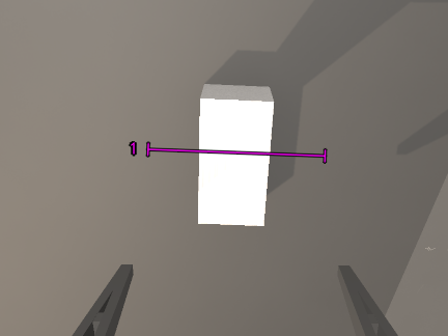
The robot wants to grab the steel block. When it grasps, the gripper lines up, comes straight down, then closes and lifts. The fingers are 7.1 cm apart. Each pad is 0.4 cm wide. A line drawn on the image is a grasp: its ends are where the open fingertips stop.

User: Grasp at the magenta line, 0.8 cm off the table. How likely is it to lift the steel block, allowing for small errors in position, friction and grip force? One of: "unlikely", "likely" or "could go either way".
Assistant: likely
